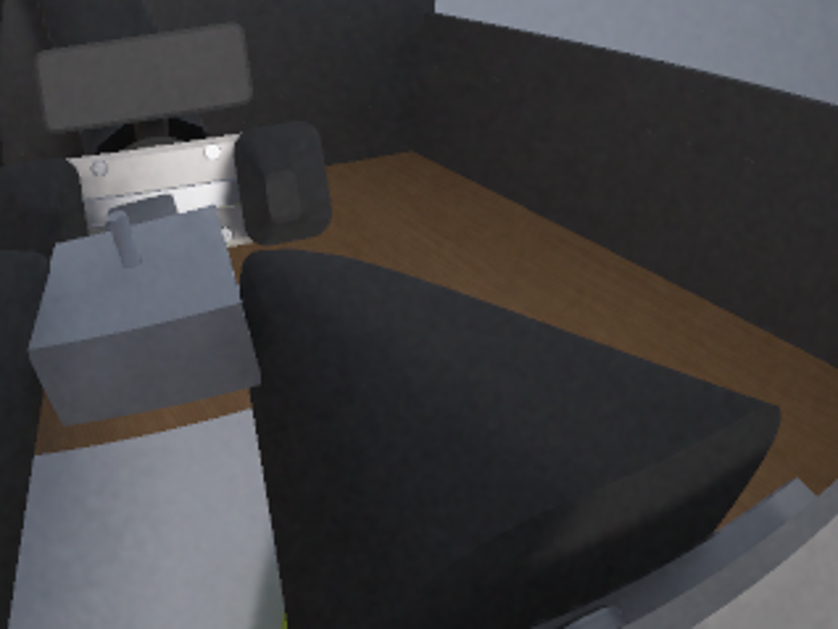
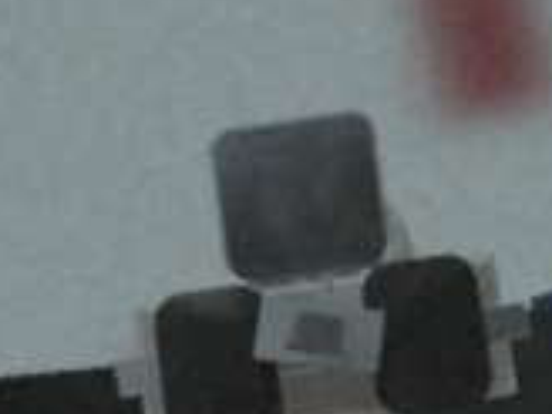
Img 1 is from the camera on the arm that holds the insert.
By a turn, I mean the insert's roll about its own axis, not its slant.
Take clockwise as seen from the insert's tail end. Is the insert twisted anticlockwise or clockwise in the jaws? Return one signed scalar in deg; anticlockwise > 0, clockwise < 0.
16

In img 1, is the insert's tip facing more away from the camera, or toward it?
away

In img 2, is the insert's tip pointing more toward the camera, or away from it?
toward

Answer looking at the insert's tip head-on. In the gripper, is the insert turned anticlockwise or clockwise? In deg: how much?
clockwise, 16°

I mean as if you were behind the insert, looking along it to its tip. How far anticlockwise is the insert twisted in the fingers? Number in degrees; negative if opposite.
16
